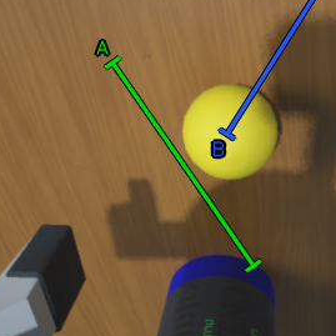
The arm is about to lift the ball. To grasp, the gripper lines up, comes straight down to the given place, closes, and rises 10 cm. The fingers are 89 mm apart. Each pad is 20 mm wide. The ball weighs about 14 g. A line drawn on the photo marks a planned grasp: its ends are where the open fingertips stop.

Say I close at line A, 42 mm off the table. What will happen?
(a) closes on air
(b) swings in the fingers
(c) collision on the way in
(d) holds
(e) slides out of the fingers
a
